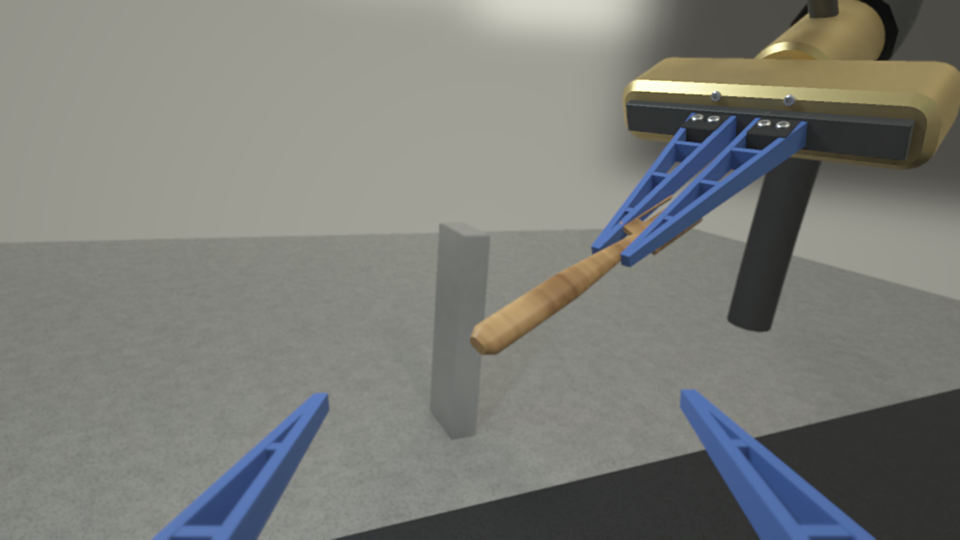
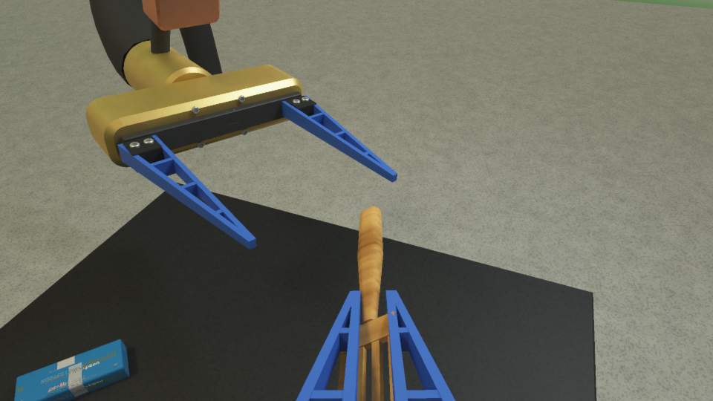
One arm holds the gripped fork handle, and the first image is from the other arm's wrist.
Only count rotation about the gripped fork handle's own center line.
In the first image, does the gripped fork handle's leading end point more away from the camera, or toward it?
Toward
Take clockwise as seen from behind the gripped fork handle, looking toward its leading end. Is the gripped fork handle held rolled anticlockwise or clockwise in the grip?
Anticlockwise
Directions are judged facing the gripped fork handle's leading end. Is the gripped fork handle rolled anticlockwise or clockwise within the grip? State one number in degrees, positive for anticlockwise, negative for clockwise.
-27
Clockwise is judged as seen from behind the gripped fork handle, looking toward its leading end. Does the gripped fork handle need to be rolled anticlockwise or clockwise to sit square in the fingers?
Clockwise
